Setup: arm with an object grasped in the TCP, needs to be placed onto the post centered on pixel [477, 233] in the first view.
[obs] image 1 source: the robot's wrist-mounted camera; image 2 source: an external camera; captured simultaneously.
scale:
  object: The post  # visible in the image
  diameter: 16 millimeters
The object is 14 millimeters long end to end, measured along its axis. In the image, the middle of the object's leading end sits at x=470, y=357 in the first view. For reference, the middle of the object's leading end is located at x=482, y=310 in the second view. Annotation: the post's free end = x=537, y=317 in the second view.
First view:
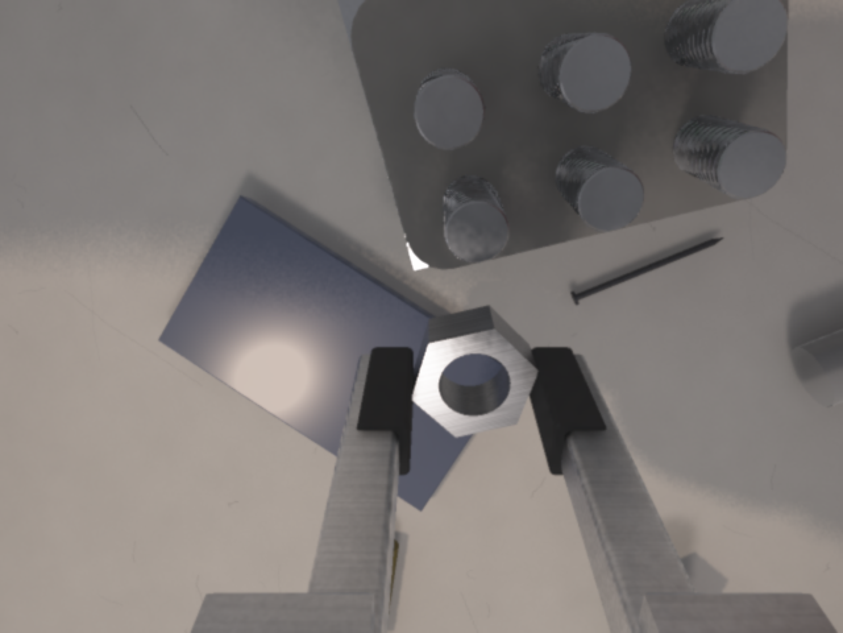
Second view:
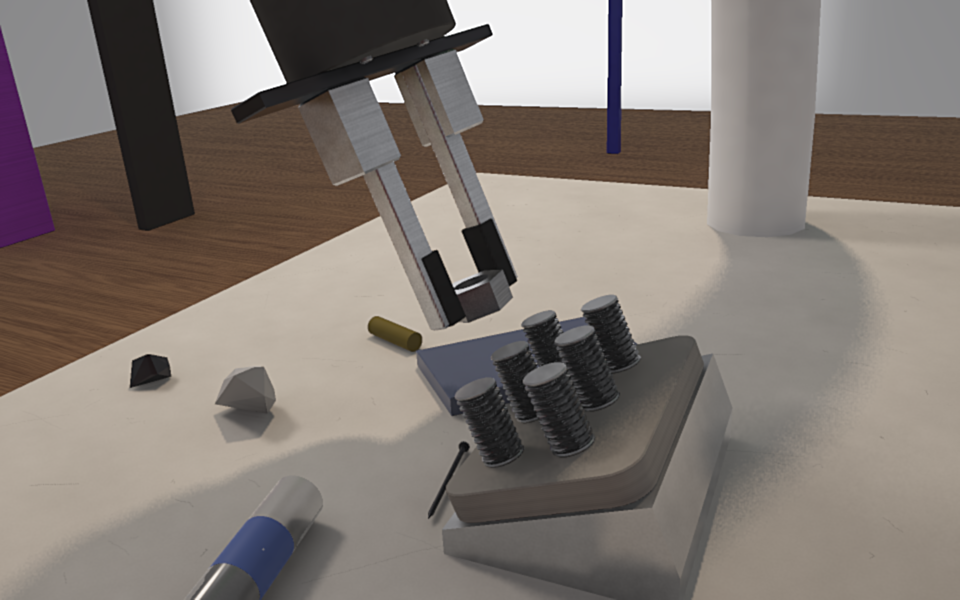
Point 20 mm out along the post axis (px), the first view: x=484, y=262
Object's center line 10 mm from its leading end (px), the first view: x=473, y=377
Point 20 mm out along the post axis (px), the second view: x=519, y=274
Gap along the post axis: 7.1 mm
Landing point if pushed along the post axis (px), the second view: x=488, y=324
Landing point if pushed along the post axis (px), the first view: x=468, y=343
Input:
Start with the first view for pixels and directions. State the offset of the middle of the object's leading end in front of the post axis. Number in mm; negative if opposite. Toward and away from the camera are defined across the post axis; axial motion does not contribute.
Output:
-29.1
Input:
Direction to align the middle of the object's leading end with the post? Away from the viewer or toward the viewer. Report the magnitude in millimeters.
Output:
Toward, 29.1 mm
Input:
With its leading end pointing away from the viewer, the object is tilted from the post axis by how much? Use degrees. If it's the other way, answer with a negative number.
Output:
2
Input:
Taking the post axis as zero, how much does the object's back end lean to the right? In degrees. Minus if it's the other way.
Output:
0
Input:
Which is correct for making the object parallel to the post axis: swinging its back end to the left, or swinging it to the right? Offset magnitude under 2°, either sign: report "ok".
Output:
ok
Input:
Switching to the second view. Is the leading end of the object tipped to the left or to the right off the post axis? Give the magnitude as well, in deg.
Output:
Left, 1°
